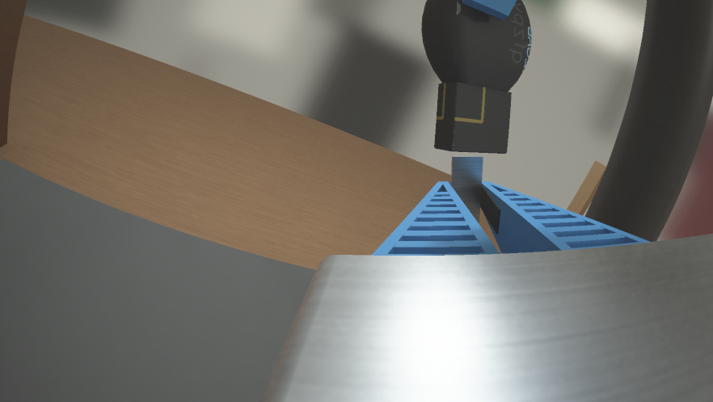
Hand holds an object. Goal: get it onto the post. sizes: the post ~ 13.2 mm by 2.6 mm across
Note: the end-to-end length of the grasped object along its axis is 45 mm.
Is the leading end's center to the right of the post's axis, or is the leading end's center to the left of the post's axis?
right
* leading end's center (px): [471, 151]
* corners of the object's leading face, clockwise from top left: [433, 148], [488, 150], [507, 154], [451, 151]
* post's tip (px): [467, 156]

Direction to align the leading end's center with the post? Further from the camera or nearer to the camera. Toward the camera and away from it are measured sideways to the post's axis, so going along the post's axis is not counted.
further
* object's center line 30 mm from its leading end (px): [478, 31]
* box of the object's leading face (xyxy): [433, 148, 507, 154]
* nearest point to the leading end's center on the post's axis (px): [468, 127]

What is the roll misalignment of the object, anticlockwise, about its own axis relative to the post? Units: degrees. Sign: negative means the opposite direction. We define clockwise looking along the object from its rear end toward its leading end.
27
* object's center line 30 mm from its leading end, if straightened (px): [472, 28]
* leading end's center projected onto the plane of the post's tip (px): [469, 198]
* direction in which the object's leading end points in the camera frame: [-0.06, 0.99, 0.16]

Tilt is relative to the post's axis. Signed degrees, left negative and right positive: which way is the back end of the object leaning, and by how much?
+3°

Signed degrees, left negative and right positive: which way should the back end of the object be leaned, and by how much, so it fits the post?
-3°

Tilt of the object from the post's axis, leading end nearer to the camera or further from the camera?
nearer

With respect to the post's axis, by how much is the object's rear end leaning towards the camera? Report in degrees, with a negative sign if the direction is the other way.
-6
